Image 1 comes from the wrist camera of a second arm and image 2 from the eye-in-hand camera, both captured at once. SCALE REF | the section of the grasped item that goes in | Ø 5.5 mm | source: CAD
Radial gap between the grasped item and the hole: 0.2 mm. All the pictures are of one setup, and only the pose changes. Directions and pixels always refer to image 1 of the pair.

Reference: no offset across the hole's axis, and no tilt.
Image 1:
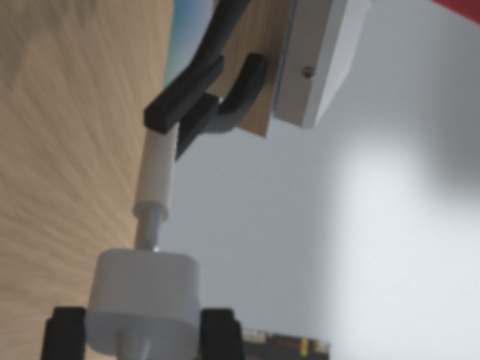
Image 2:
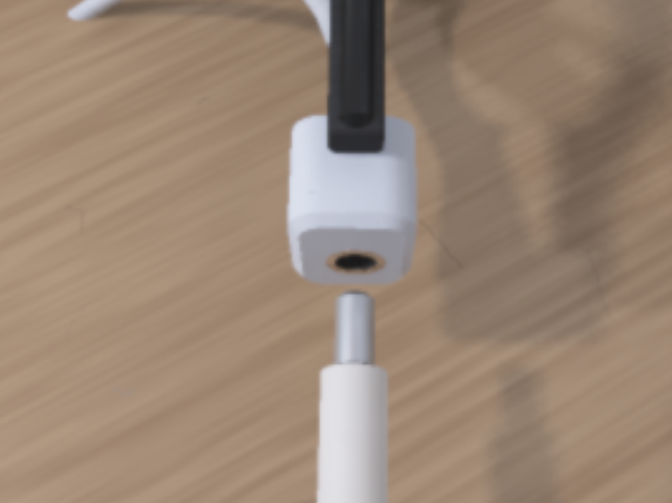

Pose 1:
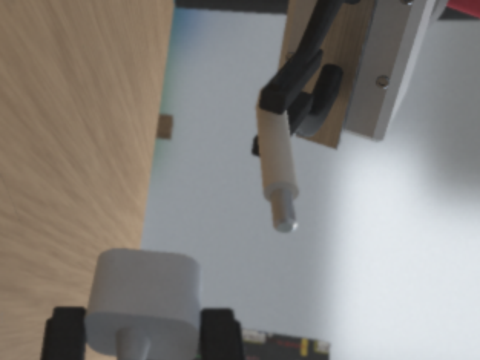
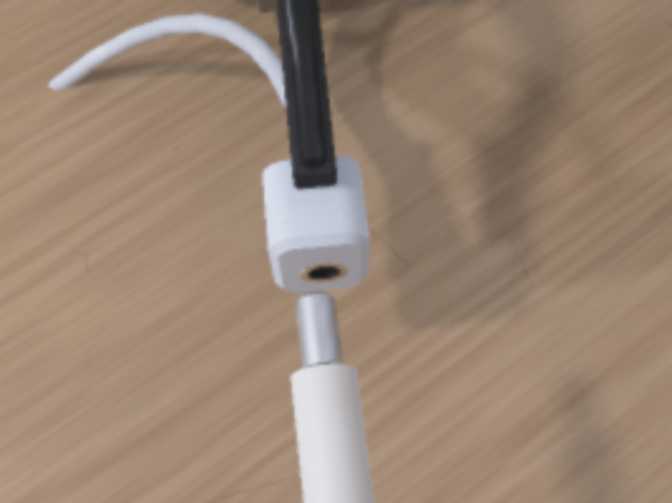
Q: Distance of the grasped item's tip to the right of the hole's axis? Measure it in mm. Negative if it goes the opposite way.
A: 31.8
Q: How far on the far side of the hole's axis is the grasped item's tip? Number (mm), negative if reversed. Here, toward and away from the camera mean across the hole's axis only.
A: 4.5
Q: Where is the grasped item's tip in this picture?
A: [285, 227]
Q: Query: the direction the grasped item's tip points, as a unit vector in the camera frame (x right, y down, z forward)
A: [-0.09, 0.67, -0.74]

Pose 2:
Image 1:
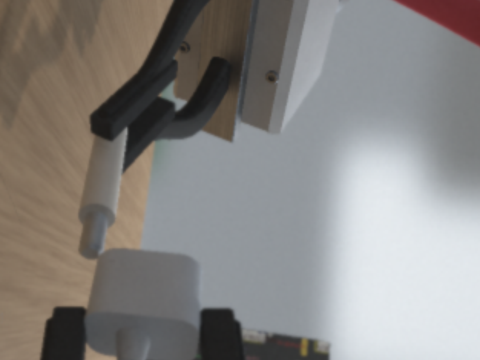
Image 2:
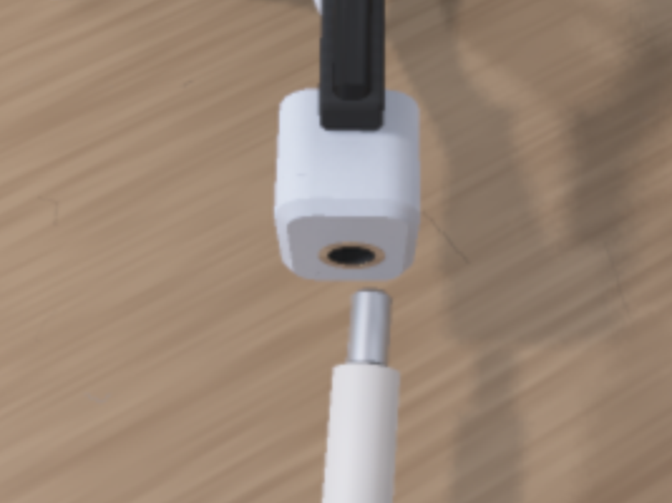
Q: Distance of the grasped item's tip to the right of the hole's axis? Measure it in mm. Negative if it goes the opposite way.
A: -11.8
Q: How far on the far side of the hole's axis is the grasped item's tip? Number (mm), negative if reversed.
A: -1.3
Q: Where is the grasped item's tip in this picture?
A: [90, 254]
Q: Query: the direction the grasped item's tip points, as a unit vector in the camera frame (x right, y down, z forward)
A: [-0.07, 0.61, -0.79]
